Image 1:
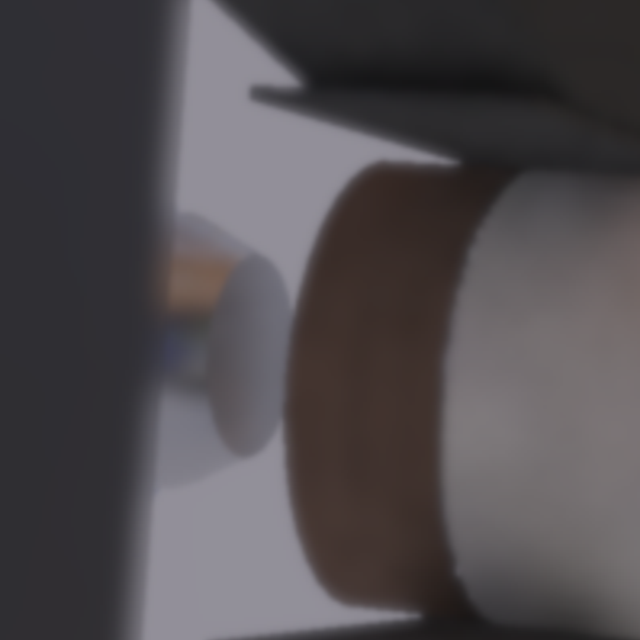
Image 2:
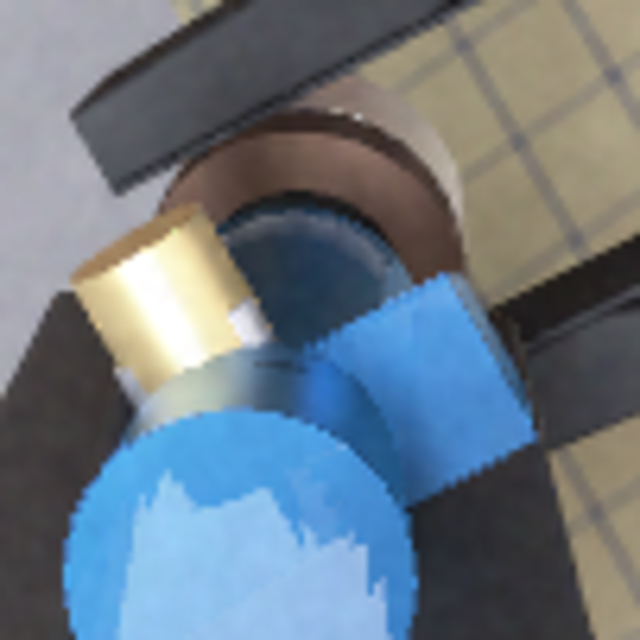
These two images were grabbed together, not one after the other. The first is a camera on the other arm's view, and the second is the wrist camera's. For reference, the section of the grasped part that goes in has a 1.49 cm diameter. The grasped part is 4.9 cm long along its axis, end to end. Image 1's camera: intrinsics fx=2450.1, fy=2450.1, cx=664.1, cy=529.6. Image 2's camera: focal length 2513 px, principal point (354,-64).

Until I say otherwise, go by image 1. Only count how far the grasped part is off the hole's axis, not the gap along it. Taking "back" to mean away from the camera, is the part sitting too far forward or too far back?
too far forward
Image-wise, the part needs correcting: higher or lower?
Lower
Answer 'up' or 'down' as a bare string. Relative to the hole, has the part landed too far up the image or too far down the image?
up
